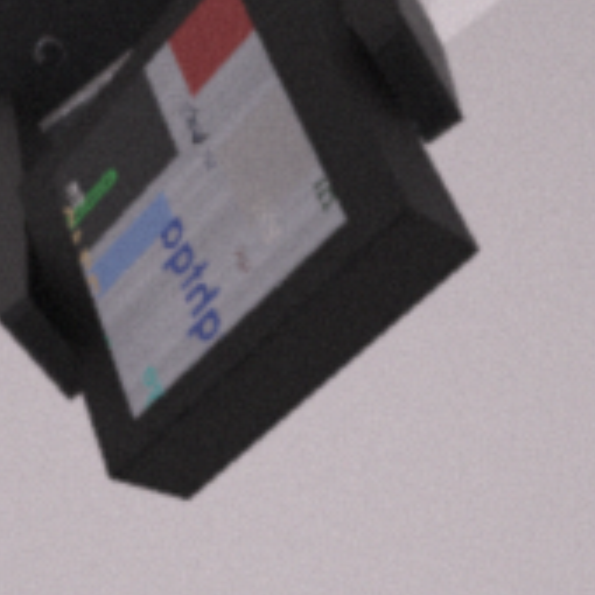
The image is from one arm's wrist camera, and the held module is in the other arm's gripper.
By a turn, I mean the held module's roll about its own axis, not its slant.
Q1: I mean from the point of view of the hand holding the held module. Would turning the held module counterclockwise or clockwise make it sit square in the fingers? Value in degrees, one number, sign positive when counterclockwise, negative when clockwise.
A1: 17

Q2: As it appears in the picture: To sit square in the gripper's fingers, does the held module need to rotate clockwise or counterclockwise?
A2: clockwise
